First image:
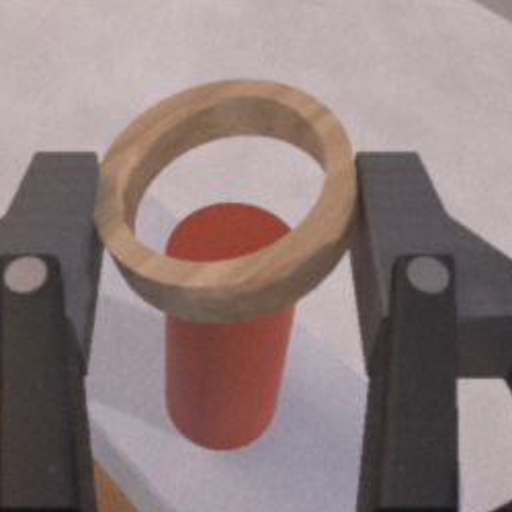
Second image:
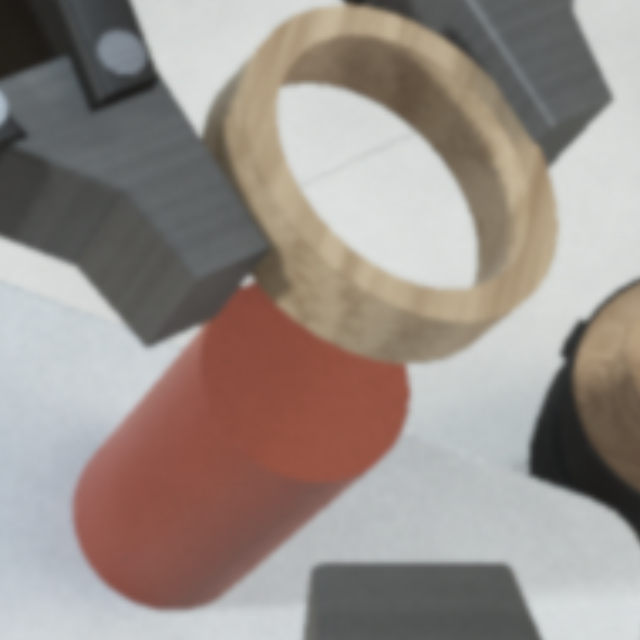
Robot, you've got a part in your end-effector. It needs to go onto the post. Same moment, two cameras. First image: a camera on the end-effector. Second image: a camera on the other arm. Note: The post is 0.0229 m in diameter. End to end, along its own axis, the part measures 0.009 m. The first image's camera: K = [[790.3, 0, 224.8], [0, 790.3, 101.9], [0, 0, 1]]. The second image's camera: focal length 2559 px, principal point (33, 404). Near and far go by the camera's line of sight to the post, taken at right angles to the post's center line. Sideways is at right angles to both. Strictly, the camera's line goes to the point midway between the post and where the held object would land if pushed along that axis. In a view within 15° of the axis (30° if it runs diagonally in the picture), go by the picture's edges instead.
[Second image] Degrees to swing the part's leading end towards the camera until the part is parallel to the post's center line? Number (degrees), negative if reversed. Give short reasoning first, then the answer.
Leading end at (356, 206)
10 mm back along its center line: (414, 150)
If it were straight, that would be at (396, 161)
The difference has a component of 22.0 px farther from the camera
At about 8.99 px/mm, that's 22.0 / 8.99 = 2.4 mm
Its rear end leans asin(2.4 / 10) = 14° that way, so its leading end points closer to the camera
=> -14
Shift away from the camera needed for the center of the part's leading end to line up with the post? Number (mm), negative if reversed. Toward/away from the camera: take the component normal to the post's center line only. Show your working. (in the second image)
The second image: leading end at (356, 206), post at (306, 376)
The first image: leading end at (232, 210), post at (234, 255)
Let g be the gap along the axis, d the offset away from the second image's camera, and s the offset to the right in the second image
s ≈ -7.9 mm
In the second image it looks 14.8 mm out along the axis: 0.5 g + 0.86 d + 0.03 s = 14.8
In the first image it looks 6.0 mm out along the axis: 0.59 g - 0.33 d + 0.74 s = 6.0
Solving: g = 22.5 mm, d = 4.4 mm
=> -4.4
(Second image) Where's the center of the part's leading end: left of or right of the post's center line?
Left
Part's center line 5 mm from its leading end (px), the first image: (225, 188)
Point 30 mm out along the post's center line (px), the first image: (246, 125)
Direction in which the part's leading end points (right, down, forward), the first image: [0.20, 0.70, 0.69]
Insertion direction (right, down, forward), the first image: [-0.05, 0.73, 0.68]
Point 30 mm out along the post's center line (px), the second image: (422, 259)
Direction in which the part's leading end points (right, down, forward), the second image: [-0.44, 0.46, 0.77]
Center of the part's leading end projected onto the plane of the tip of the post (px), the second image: (275, 296)
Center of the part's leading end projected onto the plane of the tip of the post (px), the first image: (224, 302)
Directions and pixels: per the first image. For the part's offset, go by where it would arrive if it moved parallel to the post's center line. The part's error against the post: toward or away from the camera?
Toward
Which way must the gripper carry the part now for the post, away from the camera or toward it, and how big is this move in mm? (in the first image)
Away from the camera, 9.0 mm.
